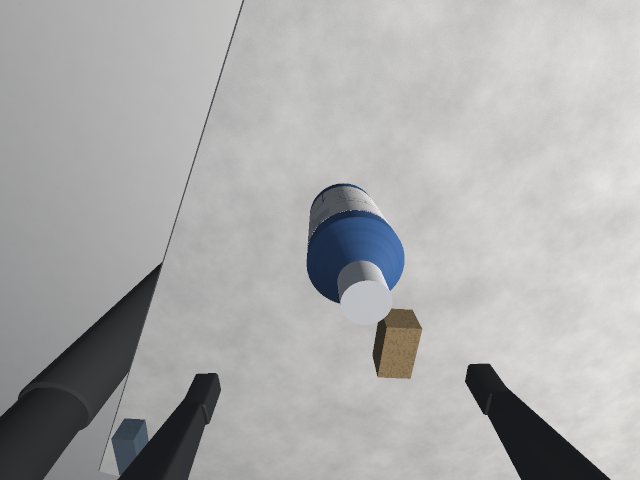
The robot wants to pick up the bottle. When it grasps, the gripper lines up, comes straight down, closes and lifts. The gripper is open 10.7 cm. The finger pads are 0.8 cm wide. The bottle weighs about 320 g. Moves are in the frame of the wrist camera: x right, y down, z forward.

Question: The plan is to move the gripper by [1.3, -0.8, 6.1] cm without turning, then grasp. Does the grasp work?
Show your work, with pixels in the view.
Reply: Open fingertips: [272, 324] and [440, 318]
Their height above the table: 13.7 cm
Way in: clear.
Between the pads: nothing. They close 1.0 cm to the side of it.
Answer: No.

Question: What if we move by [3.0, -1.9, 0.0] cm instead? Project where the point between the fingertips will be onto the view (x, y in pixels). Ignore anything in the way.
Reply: [412, 332]

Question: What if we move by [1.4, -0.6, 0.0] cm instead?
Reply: [375, 362]

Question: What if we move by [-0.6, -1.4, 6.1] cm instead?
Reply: [325, 312]

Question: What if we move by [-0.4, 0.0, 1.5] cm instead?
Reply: [333, 363]

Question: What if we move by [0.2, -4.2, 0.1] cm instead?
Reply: [346, 281]

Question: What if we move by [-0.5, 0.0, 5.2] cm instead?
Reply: [327, 338]

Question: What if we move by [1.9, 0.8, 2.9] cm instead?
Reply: [375, 368]

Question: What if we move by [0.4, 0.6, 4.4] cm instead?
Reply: [343, 353]
